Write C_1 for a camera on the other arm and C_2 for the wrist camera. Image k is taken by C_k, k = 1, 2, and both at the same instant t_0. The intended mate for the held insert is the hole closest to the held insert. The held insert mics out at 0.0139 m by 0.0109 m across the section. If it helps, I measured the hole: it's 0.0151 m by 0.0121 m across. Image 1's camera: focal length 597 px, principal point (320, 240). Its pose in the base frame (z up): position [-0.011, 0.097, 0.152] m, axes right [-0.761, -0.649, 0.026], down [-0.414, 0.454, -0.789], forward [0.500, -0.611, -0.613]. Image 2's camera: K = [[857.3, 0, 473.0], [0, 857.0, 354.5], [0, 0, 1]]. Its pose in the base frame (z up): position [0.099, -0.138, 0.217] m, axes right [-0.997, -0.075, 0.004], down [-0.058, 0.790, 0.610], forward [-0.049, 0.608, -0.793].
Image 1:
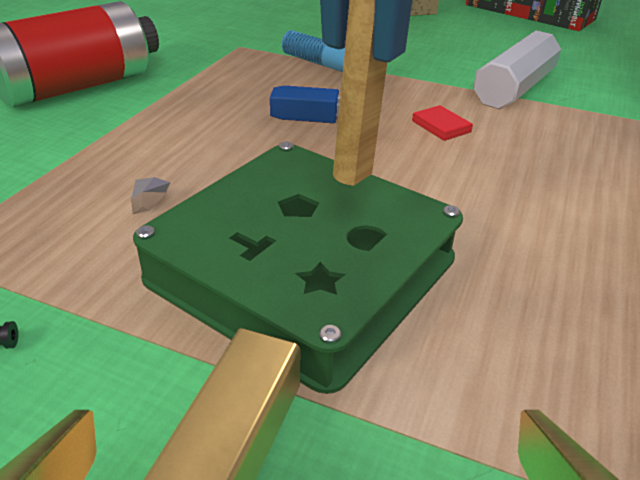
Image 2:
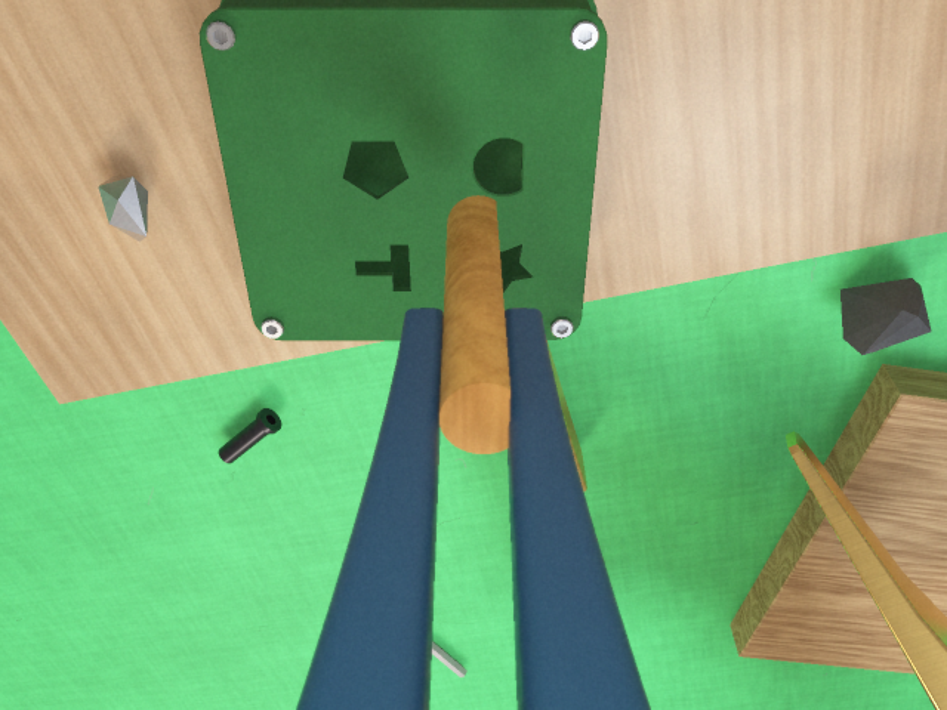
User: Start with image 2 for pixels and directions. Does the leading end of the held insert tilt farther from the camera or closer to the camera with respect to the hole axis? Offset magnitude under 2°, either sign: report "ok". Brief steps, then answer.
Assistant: If it were straight, the held insert would be seen about 29° from end-on
It's seen about 25° from end-on
Its back end leans 29 - 25 = 4° closer to the camera, so its leading end points farther from the camera
Answer: Farther

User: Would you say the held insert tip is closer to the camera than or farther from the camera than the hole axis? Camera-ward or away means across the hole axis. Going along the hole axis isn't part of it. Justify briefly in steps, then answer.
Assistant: Image 2: leading end at (478, 224), hole at (503, 167)
Image 1: leading end at (353, 175), hole at (367, 237)
Let g be the gap along the axis, d the offset away from image 2's camera, and s the offset to the right in image 2
s ≈ -6.6 mm
In image 2 it looks 12.0 mm out along the axis: 0.43 g + 0.9 d + 0.03 s = 12.0
In image 1 it looks 20.3 mm out along the axis: 0.8 g - 0.54 d - 0.27 s = 20.3
Solving: g = 24.4 mm, d = 1.9 mm
Answer: Farther
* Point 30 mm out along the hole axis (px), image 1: (374, 165)
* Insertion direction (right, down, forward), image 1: [-0.03, 0.79, 0.61]
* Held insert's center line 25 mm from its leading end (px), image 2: (479, 277)
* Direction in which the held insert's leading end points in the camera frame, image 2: [-0.01, -0.55, 0.84]
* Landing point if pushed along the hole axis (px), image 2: (477, 176)
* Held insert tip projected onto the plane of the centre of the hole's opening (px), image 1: (349, 233)

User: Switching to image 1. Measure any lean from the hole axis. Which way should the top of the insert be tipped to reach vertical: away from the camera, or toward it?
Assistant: toward

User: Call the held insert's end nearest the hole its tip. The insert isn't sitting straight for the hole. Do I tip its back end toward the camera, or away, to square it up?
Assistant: Toward
